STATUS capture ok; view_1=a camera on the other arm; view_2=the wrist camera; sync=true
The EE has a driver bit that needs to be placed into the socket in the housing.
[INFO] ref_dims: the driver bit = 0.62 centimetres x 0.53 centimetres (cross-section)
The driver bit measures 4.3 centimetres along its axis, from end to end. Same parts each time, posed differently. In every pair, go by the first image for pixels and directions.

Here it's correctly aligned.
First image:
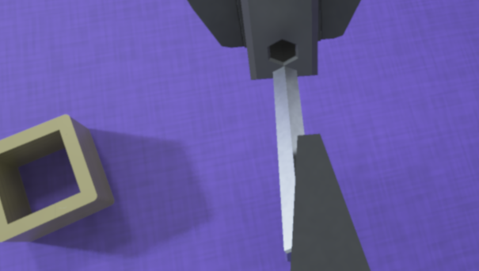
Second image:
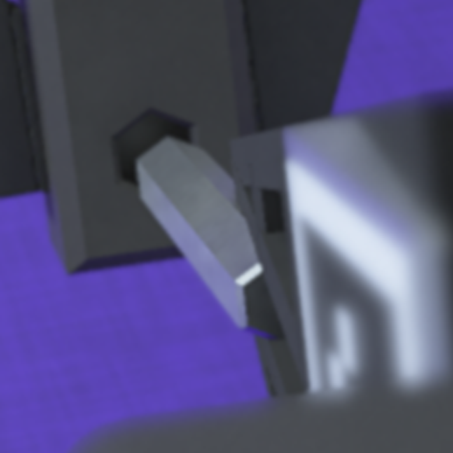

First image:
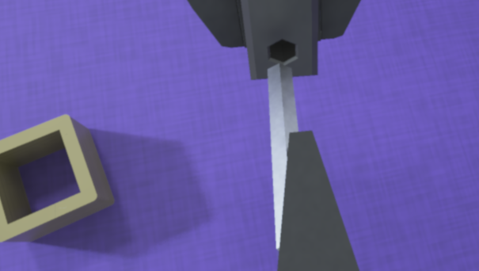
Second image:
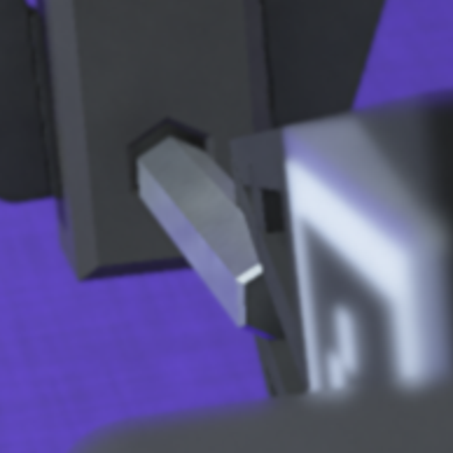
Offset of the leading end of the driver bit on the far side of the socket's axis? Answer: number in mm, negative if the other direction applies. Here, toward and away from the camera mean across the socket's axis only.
-1

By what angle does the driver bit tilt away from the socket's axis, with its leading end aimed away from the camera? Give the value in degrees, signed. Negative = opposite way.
0.0

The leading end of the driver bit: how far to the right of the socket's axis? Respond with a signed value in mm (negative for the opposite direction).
-1
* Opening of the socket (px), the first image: (282, 52)

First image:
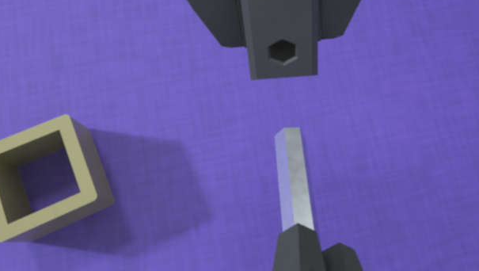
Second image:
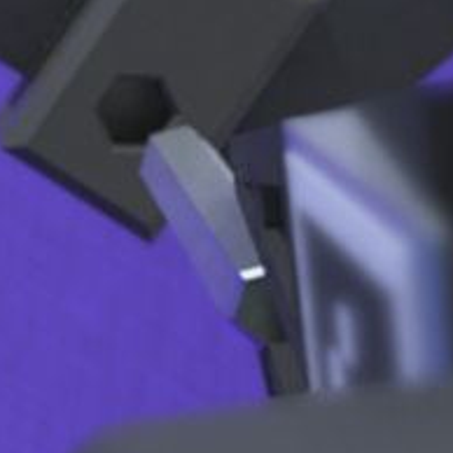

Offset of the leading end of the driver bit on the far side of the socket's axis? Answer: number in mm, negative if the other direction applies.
0

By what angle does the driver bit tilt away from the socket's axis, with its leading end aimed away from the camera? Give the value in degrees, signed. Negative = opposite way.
-2.2

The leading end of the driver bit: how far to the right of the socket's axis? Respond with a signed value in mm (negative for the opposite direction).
0
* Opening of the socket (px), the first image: (282, 52)

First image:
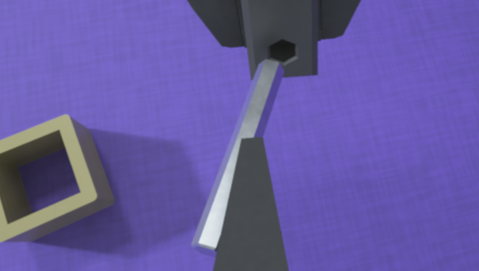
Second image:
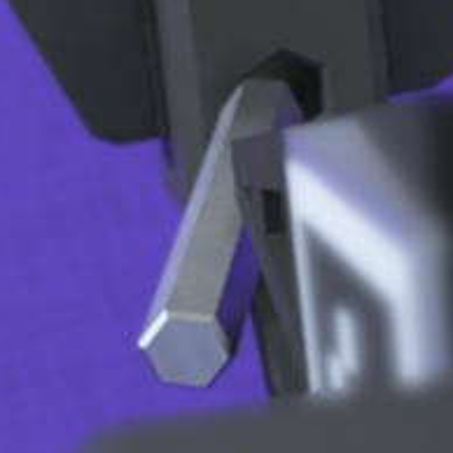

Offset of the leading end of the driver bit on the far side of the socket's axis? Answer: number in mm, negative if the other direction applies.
0

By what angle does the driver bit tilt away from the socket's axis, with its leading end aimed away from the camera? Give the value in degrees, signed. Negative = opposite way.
-10.1

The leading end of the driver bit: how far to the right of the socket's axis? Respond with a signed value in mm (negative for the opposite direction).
-3
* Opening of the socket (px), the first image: (282, 52)

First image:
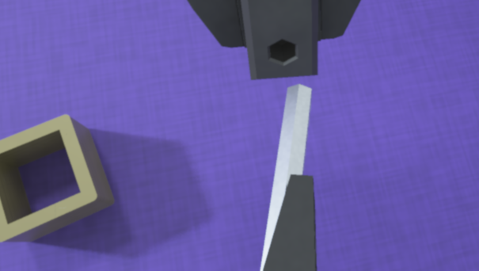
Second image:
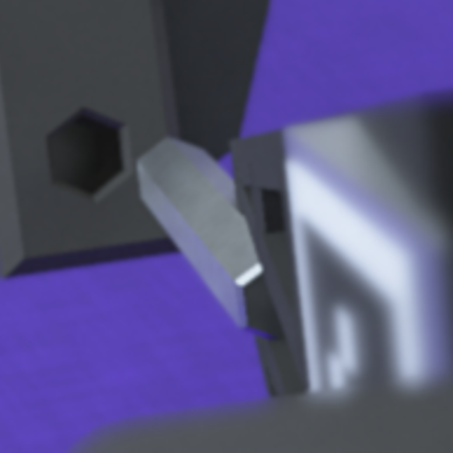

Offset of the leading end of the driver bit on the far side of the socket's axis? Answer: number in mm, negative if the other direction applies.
2

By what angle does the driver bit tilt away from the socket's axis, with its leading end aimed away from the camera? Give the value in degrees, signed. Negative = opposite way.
-9.4

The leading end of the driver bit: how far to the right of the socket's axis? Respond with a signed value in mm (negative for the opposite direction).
3
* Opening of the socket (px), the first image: (282, 52)

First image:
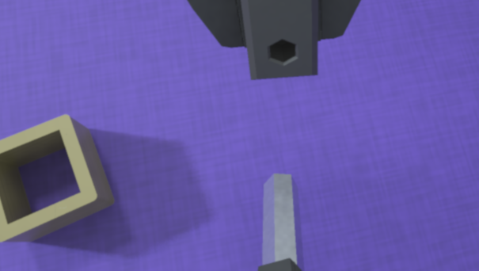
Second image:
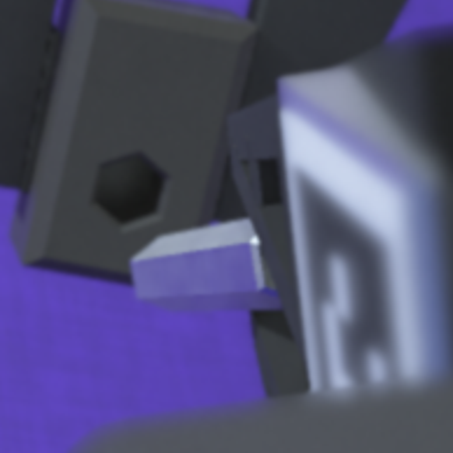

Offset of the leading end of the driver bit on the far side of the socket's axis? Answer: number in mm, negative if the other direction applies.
0

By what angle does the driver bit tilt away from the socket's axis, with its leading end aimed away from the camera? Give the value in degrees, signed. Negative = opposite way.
14.5

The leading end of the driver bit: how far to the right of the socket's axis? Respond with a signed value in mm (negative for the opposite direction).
-3
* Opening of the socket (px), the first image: (282, 52)
